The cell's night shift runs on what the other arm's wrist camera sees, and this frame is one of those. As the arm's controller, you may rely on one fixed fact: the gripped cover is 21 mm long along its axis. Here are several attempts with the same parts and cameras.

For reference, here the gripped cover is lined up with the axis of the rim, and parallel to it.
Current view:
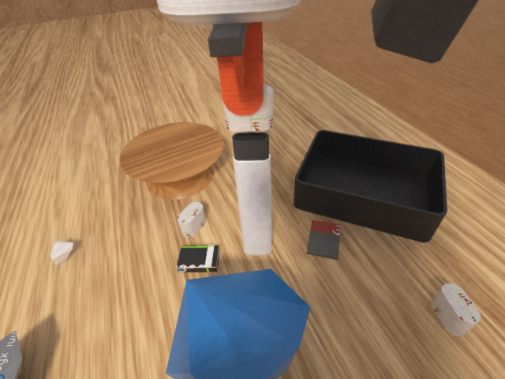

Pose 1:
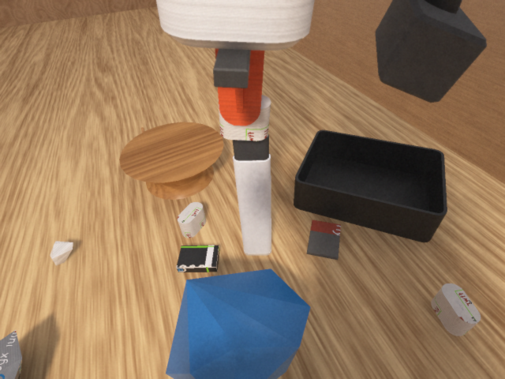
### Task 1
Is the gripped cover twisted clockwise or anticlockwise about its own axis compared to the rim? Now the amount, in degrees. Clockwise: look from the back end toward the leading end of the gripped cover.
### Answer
0.0°
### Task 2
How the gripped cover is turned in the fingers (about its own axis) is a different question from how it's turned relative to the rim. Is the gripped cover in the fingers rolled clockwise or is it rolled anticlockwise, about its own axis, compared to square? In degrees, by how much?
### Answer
0.0°
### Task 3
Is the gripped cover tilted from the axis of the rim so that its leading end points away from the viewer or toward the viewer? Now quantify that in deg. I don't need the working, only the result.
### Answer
away, 4.4°
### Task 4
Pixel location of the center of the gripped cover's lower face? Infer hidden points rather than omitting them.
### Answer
(244, 132)
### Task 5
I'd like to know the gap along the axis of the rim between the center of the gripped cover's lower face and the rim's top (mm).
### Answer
6 mm

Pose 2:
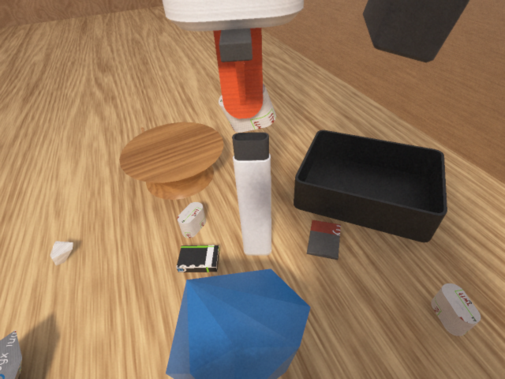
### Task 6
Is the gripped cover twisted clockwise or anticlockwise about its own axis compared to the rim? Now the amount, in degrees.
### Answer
clockwise, 6.3°
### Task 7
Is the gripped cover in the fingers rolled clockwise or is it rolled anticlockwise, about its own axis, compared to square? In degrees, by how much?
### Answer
clockwise, 11.7°
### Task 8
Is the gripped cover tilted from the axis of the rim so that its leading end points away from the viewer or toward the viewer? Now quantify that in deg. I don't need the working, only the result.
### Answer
away, 9.9°
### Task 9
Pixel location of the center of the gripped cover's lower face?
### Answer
(254, 121)
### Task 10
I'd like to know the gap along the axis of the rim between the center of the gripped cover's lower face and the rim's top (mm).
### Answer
7 mm
